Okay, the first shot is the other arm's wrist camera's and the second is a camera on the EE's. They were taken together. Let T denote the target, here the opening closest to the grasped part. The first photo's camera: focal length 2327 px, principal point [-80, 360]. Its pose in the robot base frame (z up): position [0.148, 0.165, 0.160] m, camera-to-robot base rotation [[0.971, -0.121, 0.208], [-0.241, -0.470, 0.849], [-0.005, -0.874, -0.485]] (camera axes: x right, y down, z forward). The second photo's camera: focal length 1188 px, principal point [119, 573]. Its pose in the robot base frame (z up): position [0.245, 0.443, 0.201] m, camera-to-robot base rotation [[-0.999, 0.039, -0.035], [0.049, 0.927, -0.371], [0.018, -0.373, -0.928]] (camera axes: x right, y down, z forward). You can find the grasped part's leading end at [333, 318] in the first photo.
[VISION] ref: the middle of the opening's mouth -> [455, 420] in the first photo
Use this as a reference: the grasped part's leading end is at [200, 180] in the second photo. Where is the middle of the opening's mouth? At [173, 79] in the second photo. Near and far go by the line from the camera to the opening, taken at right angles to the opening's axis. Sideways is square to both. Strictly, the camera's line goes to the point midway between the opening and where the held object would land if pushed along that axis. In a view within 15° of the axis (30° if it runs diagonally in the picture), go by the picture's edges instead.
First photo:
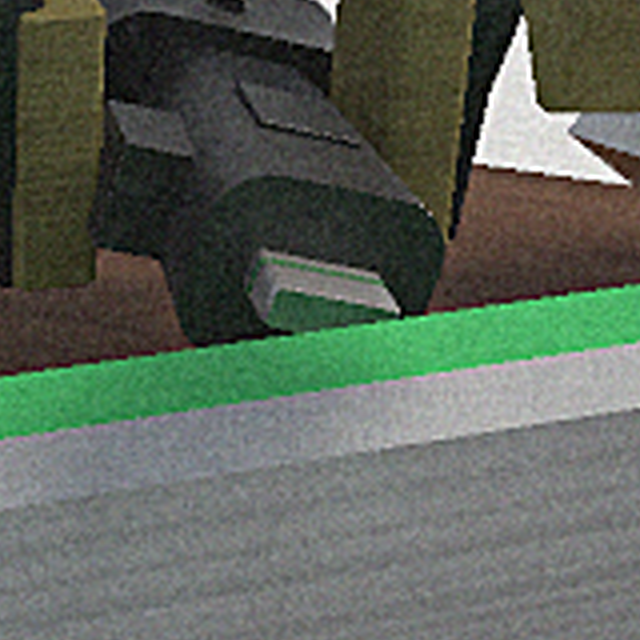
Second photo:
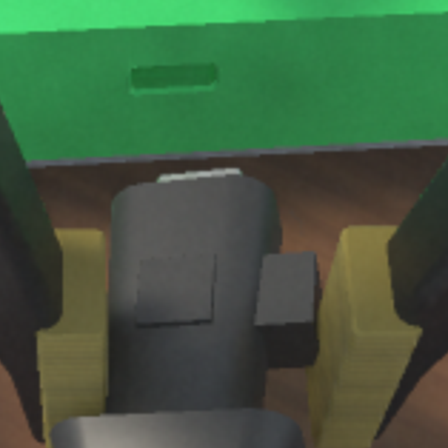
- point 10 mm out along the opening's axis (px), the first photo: [399, 362]
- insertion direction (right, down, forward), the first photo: [0.27, 0.47, -0.84]
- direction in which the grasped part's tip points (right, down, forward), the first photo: [0.11, 0.47, -0.87]
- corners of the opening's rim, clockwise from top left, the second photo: [131, 70], [217, 66], [214, 88], [131, 92]
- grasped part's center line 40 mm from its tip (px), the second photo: [181, 429]
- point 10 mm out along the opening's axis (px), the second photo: [180, 132]
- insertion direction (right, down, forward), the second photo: [-0.08, -0.93, 0.37]
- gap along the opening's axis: 19 mm
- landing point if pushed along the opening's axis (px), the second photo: [187, 78]
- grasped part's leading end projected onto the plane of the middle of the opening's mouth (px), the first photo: [432, 424]
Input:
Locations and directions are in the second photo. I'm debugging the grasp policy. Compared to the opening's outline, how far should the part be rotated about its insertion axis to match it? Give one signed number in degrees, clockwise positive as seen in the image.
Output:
16°
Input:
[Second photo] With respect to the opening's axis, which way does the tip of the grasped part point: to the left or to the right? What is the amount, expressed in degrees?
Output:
right, 10°
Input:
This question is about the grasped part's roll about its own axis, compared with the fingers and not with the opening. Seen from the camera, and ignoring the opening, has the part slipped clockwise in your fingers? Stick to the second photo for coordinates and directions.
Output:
No
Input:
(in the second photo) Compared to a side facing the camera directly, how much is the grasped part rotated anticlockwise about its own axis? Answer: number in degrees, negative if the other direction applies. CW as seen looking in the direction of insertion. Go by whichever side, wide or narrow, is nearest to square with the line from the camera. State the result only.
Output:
14
